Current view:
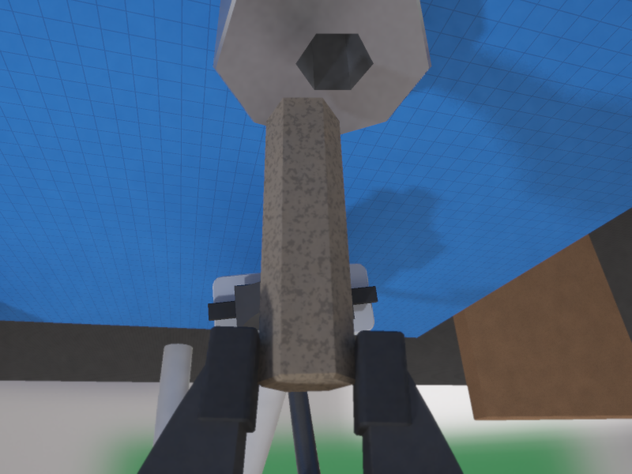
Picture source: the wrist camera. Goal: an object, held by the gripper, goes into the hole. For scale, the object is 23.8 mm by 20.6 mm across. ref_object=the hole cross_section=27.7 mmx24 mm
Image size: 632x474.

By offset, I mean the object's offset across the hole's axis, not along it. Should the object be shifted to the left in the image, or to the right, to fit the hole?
It should be shifted to the right.
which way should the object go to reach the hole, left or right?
right
